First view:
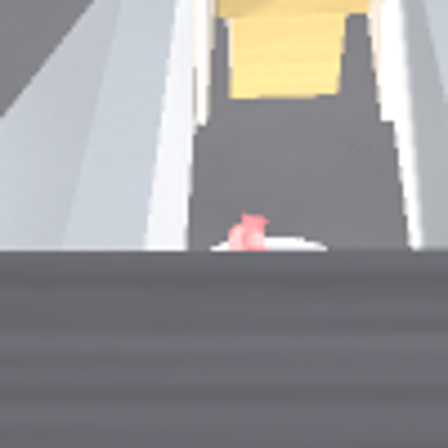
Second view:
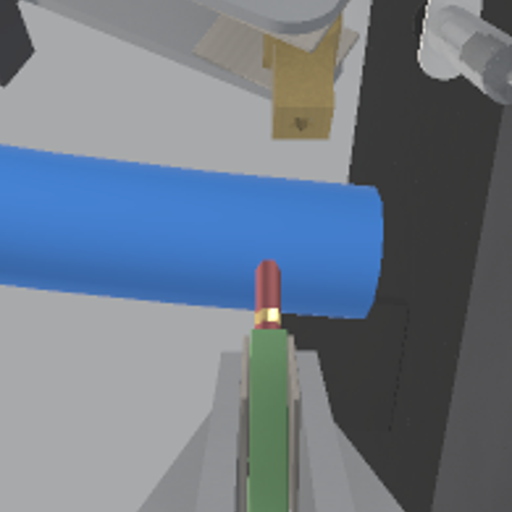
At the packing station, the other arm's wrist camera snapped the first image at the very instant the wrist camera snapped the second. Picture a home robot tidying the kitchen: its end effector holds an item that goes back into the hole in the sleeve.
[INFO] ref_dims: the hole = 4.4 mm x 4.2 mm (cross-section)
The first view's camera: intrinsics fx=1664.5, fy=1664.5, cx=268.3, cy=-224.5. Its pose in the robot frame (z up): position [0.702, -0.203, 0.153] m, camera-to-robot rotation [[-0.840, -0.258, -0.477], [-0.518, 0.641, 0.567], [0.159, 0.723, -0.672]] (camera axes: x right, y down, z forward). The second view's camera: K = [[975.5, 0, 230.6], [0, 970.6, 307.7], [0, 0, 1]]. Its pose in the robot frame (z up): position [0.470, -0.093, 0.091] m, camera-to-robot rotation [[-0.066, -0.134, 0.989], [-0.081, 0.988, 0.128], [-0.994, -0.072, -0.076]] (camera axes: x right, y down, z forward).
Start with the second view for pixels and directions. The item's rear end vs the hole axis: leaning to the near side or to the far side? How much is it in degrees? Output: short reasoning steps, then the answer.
If it were straight, the item would be seen about 65° from end-on
It's seen about 65° from end-on
Its rear end leans 65 - 65 = 0°
Final answer: 0°
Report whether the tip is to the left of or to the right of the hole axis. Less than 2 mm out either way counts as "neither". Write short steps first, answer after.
Tip at (268, 262), hole at (302, 123)
Gap along the axis ≈ 22.8 mm
Pushed straight in, it lands at (268, 131)
Its miss has a component of 33.7 px left
Scale that way ≈ 6.38 px/mm
Offset = 33.7 / 6.38 = 5.3 mm
Final answer: left
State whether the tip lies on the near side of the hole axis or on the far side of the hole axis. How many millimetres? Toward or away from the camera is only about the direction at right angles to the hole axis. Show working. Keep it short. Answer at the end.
The second view: tip at (268, 262), hole at (302, 123)
The first view: tip at (250, 225), hole at (280, 52)
Let g be the gap along the axis, d the offset away from the second view's camera, and s the offset to the right in the second view
s ≈ -5.3 mm
In the second view it looks 20.2 mm out along the axis: 0.84 g + 0.55 d + 0.01 s = 20.2
In the first view it looks -1.8 mm across the axis (right is positive): -1.0 d - 0.07 s = -1.8
Solving: g = 22.7 mm, d = 2.2 mm
Final answer: 2.2 mm to the far side
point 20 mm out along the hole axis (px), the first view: (272, 162)
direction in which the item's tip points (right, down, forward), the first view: [0.04, -0.67, -0.74]
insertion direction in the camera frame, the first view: [0.03, -0.67, -0.74]
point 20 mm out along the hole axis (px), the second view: (304, 238)
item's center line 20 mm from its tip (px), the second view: (268, 389)
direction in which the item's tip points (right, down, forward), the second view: [0.02, -0.93, 0.38]
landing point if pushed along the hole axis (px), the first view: (256, 103)
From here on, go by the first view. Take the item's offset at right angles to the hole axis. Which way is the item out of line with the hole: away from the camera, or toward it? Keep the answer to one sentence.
It is out of line toward the camera.
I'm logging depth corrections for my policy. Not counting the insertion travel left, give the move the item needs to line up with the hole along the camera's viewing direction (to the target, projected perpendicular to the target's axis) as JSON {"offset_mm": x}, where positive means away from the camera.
{"offset_mm": 5.4}
